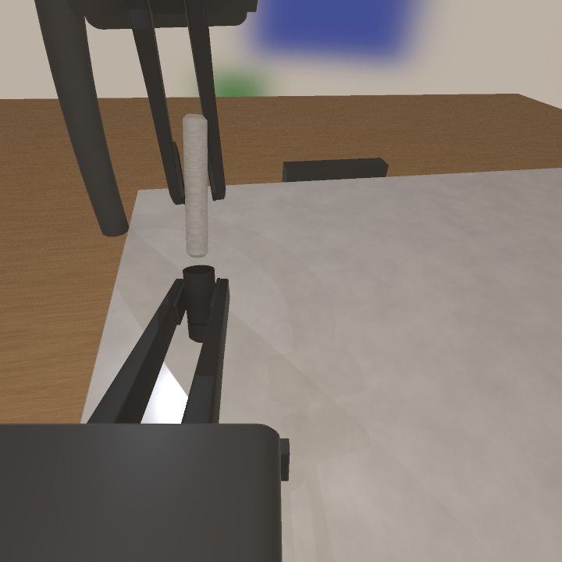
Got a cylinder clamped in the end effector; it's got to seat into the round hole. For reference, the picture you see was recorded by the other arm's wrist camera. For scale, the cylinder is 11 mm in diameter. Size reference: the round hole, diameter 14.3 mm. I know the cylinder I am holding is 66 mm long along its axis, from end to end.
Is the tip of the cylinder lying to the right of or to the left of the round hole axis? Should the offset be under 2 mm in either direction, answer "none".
none
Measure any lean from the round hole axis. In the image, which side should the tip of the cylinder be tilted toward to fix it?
Right
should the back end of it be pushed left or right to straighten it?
left
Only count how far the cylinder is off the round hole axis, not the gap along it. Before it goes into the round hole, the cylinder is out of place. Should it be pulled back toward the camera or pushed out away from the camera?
Pushed out
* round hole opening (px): (198, 269)
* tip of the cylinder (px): (197, 255)
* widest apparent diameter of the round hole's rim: 26 px
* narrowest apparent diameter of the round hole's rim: 8 px
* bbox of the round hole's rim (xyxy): [185, 265, 211, 273]
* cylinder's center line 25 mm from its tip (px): (196, 207)
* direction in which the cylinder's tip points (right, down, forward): [-0.06, 0.94, 0.33]
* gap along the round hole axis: 9.5 mm
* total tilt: 3°
